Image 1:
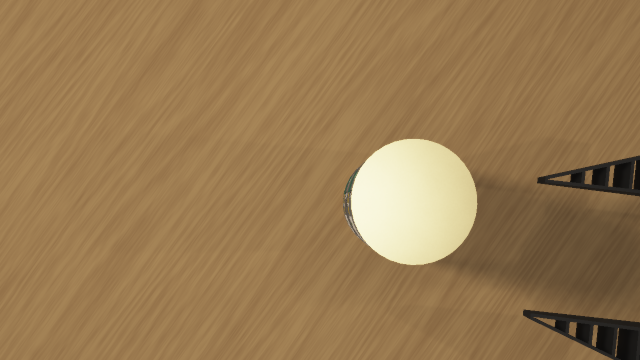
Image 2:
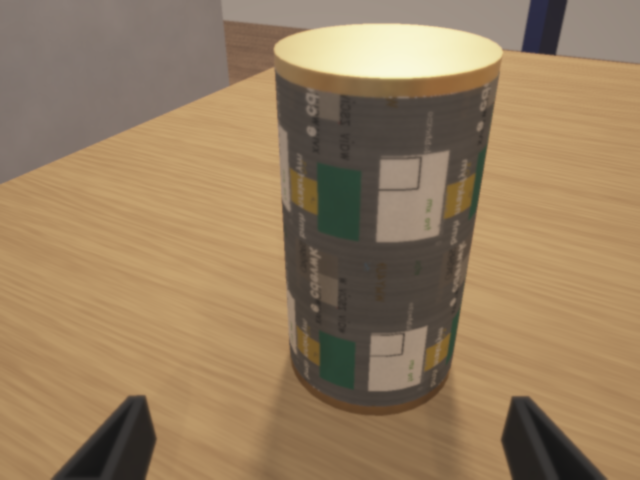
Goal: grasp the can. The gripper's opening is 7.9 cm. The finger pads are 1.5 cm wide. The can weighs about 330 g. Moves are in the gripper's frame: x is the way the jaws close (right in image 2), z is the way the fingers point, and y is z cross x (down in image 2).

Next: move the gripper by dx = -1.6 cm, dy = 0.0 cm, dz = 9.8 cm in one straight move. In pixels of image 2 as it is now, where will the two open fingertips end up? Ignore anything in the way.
(180, 207) and (390, 206)

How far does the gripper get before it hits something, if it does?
About 5.6 cm
